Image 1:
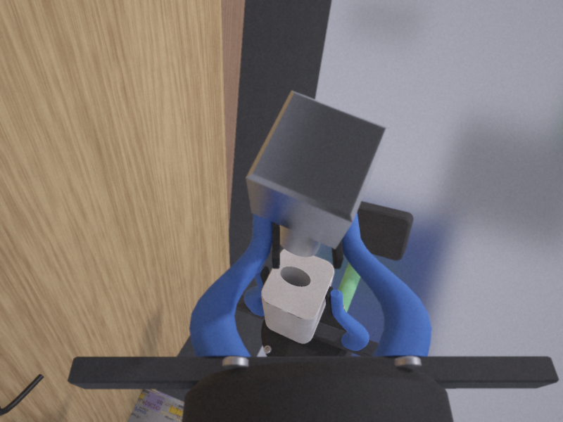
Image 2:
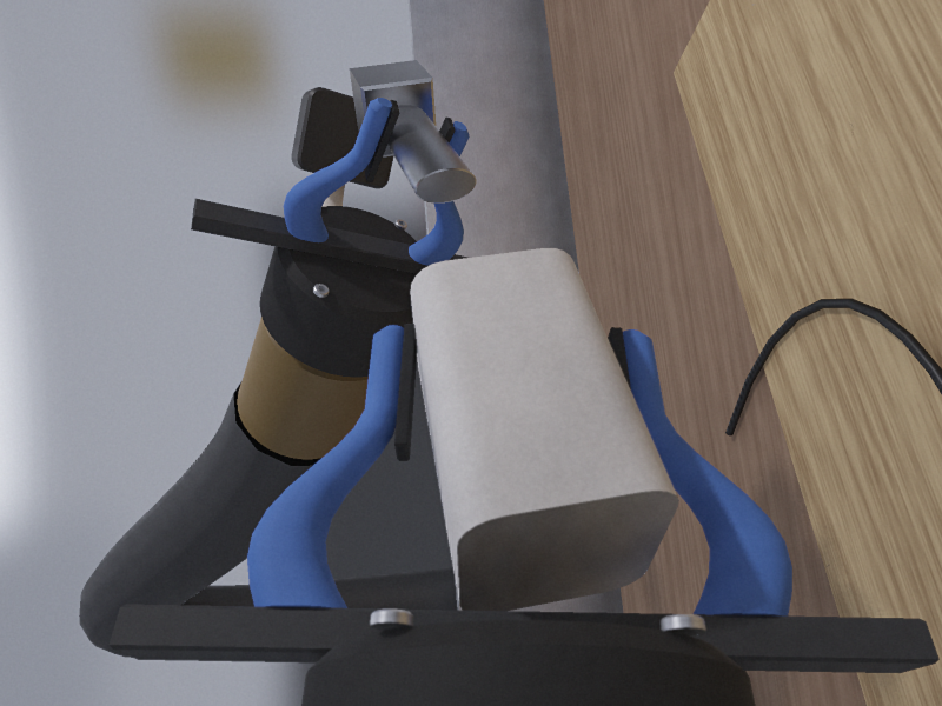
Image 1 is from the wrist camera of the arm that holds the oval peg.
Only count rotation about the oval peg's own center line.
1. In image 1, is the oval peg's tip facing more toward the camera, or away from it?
Away
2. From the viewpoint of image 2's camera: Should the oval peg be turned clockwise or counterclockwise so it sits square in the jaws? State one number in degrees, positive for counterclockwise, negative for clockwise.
-24
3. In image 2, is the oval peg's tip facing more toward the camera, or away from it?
Toward
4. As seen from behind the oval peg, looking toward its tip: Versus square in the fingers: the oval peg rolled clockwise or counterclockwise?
Clockwise
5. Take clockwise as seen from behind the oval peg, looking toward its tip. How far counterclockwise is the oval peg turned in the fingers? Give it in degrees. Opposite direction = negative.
-24
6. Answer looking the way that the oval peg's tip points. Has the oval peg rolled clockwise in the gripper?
Yes
